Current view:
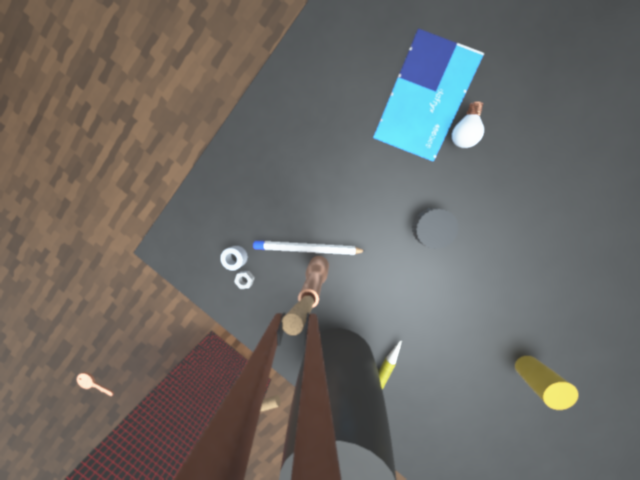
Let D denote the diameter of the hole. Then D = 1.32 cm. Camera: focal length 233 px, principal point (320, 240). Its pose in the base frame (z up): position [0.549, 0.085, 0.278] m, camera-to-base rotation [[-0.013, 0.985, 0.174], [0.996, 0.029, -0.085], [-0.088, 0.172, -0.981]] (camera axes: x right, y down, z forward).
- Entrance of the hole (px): (308, 298)
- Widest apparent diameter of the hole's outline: 16 px
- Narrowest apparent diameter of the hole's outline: 15 px
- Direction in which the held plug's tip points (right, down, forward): [0.17, -0.07, 0.98]
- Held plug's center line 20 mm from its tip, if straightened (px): (303, 313)
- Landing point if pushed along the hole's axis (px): (308, 299)
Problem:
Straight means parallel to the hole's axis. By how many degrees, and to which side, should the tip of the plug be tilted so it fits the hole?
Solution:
7° to the left
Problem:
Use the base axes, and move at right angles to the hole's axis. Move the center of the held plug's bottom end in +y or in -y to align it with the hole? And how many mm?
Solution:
0 mm
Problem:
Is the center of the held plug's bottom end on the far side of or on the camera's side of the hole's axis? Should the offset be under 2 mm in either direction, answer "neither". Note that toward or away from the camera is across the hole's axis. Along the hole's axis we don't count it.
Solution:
neither
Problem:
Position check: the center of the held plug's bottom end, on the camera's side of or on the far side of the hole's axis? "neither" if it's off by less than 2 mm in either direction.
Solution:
neither
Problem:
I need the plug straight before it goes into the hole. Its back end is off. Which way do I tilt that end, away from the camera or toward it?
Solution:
Away from the camera.
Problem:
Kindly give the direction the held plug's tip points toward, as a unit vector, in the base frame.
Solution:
[0.10, 0.09, -0.99]
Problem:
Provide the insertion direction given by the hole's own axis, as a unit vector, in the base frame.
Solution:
[0.00, 0.00, -1.00]
